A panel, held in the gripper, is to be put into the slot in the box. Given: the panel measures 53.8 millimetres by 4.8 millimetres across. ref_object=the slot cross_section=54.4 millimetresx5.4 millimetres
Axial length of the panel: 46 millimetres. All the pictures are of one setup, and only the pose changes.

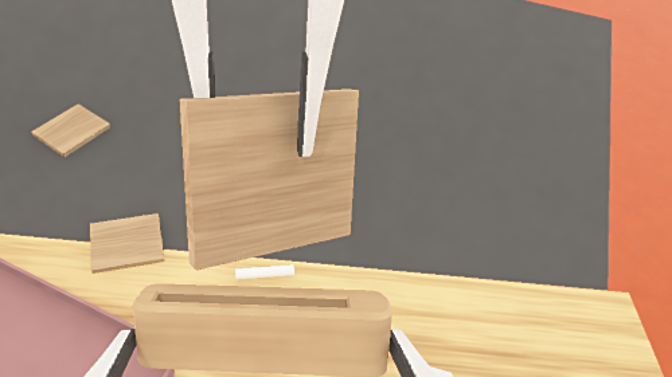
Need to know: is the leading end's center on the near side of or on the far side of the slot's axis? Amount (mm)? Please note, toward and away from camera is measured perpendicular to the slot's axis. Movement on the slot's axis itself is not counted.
14 mm to the far side

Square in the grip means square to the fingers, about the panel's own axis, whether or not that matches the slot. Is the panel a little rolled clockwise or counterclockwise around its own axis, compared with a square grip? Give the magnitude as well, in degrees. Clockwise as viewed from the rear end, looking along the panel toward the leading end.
27 degrees counterclockwise

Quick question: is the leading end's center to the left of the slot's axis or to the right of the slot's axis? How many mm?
7 mm right

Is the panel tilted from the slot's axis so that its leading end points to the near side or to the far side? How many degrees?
0 degrees

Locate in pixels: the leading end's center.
x=275, y=248

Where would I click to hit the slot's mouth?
x=250, y=298

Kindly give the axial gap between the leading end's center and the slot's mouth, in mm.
9

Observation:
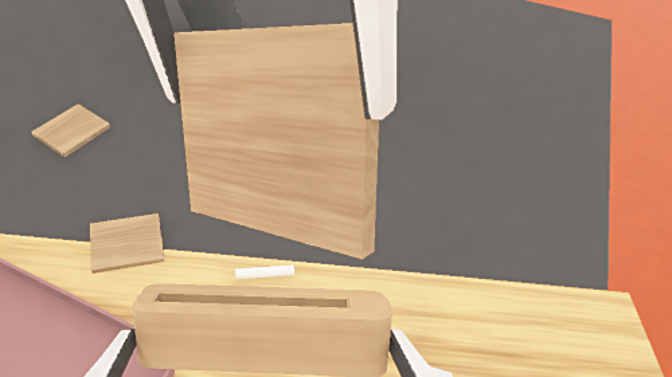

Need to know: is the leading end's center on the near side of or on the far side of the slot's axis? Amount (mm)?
12 mm to the near side

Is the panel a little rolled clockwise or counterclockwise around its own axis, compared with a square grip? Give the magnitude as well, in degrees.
0 degrees

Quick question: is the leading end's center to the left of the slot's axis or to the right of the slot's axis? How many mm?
6 mm right

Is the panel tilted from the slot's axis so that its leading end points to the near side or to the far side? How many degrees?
0 degrees

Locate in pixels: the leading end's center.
x=271, y=229

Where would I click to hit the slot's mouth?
x=250, y=298

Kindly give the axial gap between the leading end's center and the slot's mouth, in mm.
26

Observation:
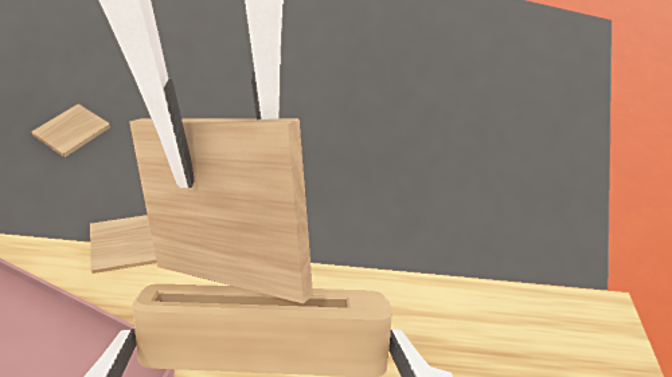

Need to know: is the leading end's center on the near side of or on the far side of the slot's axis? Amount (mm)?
3 mm to the far side

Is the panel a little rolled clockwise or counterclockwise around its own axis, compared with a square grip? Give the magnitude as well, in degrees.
32 degrees clockwise

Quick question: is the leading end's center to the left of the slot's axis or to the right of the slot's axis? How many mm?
6 mm left

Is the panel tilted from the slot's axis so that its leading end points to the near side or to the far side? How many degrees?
0 degrees

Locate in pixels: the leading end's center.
x=228, y=280

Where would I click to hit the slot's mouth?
x=250, y=298

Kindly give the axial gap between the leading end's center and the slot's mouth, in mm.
4

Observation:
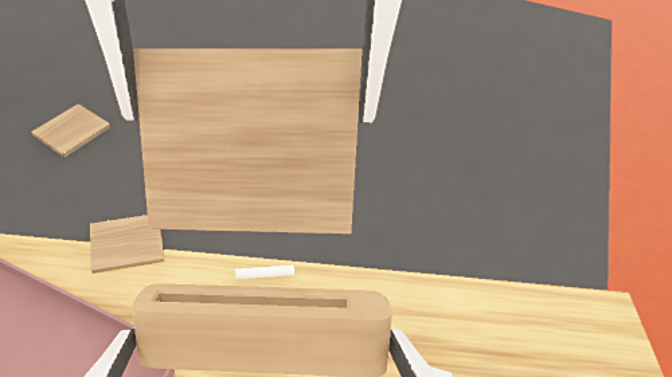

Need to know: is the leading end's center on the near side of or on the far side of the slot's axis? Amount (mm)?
0 mm

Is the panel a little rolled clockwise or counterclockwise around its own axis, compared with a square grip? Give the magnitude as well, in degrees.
0 degrees

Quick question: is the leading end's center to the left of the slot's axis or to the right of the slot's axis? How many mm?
0 mm

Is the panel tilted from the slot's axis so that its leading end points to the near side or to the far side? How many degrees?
0 degrees

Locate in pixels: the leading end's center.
x=249, y=228

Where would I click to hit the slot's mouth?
x=250, y=298

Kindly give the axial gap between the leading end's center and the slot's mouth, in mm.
21

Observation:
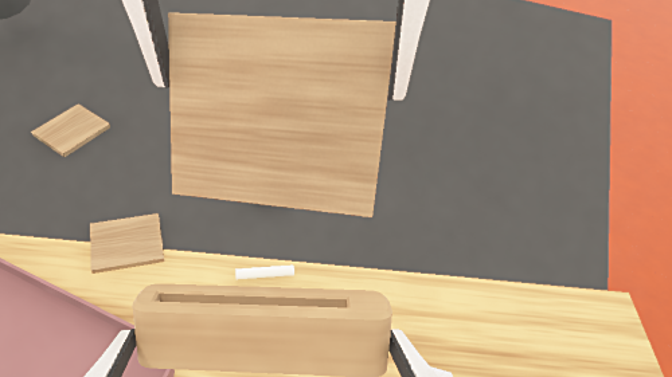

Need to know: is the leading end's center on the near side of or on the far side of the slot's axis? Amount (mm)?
1 mm to the far side

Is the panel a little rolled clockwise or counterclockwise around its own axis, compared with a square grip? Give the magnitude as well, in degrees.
0 degrees

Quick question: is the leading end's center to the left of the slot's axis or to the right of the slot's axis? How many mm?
6 mm right

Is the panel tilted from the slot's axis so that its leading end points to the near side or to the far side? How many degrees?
0 degrees

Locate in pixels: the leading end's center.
x=270, y=202

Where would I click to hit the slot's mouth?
x=250, y=298

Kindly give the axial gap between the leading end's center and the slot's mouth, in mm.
28

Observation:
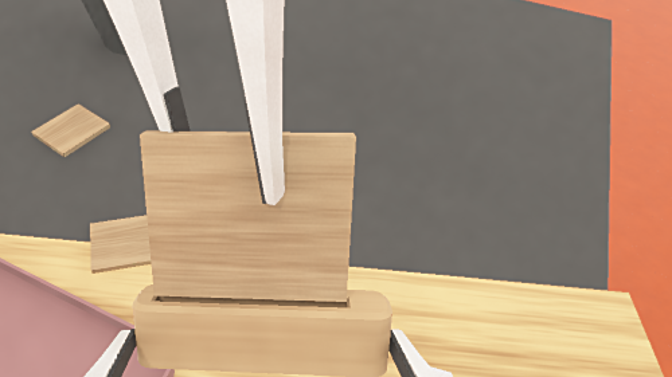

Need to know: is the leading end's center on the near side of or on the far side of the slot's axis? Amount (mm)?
0 mm

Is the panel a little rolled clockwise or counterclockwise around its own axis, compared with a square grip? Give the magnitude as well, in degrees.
27 degrees counterclockwise

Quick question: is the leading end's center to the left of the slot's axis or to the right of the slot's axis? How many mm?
0 mm

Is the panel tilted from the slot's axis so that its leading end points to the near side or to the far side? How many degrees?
0 degrees

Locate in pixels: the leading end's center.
x=249, y=295

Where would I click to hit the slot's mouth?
x=250, y=298

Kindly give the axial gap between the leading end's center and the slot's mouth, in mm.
1

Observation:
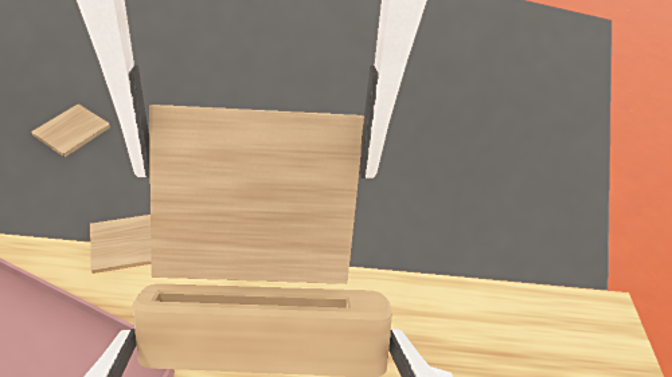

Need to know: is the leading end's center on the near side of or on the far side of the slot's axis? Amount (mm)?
0 mm

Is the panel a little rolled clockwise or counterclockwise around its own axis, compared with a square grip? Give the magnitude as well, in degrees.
3 degrees counterclockwise

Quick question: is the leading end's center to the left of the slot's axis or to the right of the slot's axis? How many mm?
0 mm

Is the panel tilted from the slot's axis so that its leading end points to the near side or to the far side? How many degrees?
4 degrees to the near side

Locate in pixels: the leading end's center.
x=250, y=277

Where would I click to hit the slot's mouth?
x=250, y=298

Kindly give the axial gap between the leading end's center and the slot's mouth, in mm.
7

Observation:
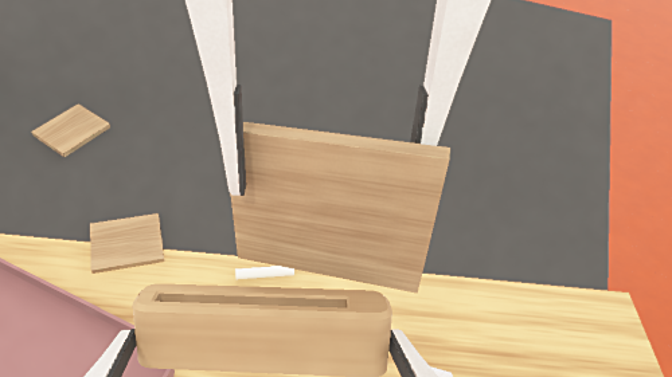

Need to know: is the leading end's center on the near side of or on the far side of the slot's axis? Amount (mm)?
10 mm to the far side

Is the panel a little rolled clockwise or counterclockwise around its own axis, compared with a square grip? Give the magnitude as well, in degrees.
14 degrees clockwise

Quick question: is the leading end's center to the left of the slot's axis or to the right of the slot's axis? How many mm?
22 mm right

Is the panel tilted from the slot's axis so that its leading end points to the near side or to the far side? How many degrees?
22 degrees to the far side

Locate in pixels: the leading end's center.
x=325, y=269

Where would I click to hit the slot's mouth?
x=250, y=298

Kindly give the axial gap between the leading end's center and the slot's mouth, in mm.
5
